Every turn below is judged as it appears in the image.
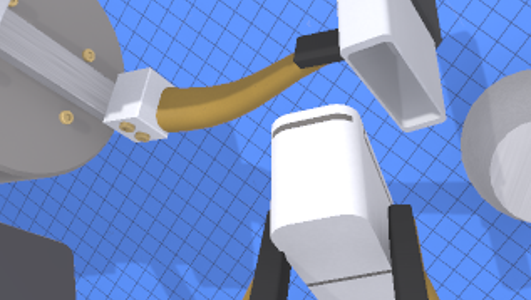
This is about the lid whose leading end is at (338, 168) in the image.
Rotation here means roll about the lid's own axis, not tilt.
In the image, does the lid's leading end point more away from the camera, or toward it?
away

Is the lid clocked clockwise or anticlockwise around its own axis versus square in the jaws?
anticlockwise
